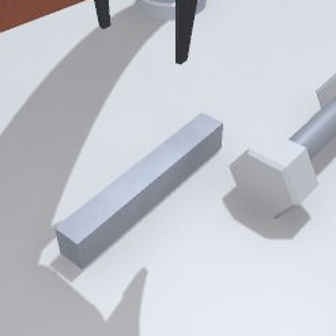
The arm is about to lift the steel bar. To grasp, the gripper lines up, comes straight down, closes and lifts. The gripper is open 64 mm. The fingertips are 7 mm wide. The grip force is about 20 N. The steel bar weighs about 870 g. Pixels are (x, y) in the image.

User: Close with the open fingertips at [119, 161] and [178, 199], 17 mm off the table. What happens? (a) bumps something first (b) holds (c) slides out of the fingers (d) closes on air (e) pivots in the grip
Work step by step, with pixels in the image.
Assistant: Way in: clear.
The fingers overlap it by 11 mm from their tips.
Width at the pads: 23 mm
Once gripped, the pads press on it head-on.
Weight: about 870 g
Center of mass: [147, 182], 0 mm horizontally from the middle of where it's gripped
The pads can hold that.
Answer: b
